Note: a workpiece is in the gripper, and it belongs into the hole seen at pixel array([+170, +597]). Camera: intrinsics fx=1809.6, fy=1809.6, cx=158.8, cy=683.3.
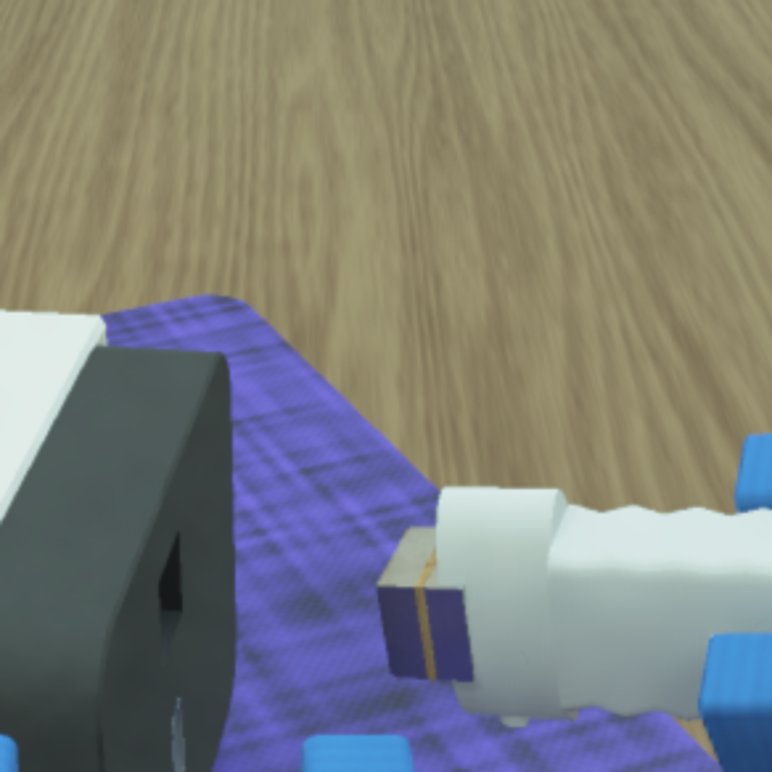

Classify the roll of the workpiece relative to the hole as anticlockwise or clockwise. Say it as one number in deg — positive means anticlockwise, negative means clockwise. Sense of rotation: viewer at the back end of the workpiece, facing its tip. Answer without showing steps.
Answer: 0.7
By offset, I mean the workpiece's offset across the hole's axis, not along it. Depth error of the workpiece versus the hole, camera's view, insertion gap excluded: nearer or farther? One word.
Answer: nearer
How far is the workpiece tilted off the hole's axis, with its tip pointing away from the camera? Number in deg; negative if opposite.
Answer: 14.4
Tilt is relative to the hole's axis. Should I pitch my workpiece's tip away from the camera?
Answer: No.
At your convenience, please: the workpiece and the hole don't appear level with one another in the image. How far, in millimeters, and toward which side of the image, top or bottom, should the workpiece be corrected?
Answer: Toward the bottom, 1.7 mm
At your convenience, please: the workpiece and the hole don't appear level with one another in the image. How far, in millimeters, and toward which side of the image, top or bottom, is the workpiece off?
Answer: Toward the top, 1.7 mm
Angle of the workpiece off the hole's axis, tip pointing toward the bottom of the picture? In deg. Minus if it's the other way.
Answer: 1.7
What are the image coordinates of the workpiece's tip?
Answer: (398, 601)
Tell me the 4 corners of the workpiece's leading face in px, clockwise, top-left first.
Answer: (406, 530), (419, 615), (390, 673), (375, 586)
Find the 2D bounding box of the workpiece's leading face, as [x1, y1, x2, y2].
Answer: [375, 530, 419, 673]
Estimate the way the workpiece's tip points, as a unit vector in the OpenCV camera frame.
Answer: [-0.90, -0.06, 0.43]
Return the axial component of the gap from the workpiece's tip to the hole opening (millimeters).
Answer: 29.9
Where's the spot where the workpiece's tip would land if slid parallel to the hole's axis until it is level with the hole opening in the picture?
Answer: (146, 581)
